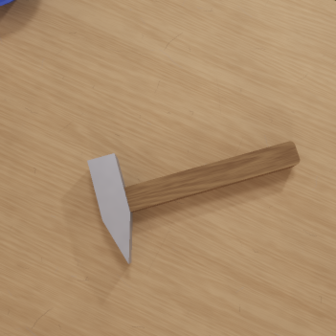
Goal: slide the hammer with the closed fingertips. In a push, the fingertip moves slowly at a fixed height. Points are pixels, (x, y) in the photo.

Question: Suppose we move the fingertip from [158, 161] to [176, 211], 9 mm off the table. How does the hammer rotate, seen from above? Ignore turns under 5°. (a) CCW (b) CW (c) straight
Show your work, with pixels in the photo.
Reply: In the photo, it goes mostly down.
The center of mass is at [123, 197].
The push's line passes right of the center of mass.
Pushing down, right of the center of mass, turns it clockwise.
Answer: b
